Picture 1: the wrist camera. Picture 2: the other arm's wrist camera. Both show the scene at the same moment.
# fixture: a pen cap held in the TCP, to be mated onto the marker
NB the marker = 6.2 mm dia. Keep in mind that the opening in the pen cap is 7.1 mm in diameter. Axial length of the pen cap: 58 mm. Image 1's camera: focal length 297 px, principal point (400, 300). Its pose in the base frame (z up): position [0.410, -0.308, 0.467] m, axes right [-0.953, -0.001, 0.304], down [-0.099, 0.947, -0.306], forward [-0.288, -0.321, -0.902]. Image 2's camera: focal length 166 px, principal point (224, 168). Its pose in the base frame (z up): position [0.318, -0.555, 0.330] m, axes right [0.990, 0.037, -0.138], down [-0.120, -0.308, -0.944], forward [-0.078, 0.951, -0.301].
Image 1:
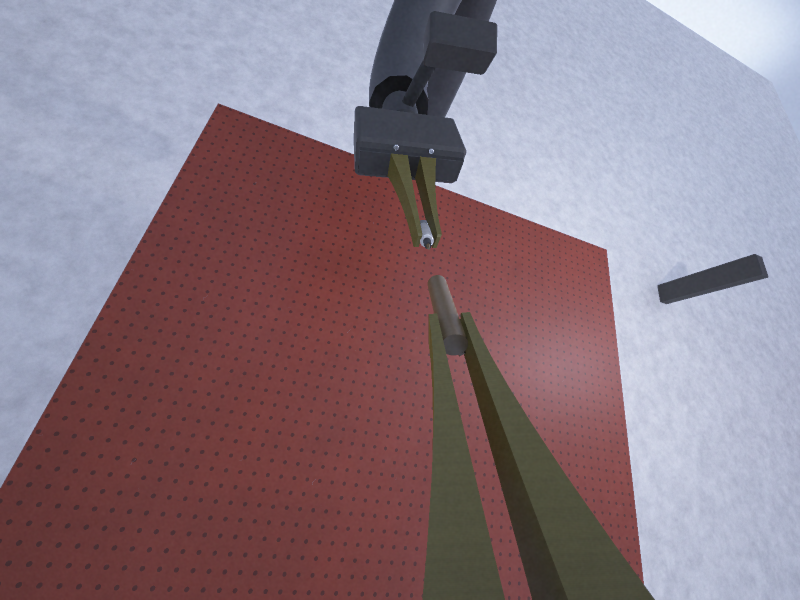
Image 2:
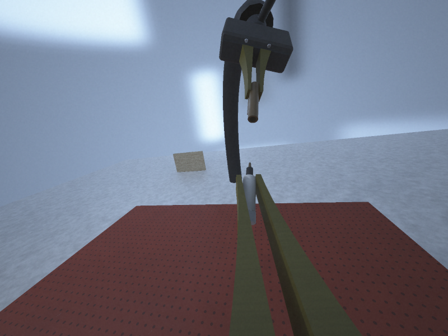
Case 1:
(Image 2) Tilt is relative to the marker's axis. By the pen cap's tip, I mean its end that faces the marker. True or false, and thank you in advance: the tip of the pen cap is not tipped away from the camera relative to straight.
False
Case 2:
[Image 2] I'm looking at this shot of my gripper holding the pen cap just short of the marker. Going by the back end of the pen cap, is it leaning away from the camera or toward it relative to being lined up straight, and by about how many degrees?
Toward the camera, 3°
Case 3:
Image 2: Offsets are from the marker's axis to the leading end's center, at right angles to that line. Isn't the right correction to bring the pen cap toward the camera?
No
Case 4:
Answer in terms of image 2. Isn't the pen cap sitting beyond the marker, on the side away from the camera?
No
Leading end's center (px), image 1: (436, 283)
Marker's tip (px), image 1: (428, 248)
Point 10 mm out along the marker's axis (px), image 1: (430, 254)
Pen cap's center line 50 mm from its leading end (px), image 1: (451, 334)
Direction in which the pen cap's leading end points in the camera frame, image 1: [-0.02, -0.49, 0.87]
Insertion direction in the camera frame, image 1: [-0.02, -0.54, 0.84]
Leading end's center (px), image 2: (252, 119)
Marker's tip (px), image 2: (249, 163)
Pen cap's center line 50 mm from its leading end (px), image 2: (254, 89)
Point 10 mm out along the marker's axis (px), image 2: (250, 154)
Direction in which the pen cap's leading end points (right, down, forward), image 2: [-0.12, 0.86, -0.50]
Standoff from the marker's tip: 56 mm
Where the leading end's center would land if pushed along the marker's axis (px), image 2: (251, 162)
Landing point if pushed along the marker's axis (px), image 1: (427, 246)
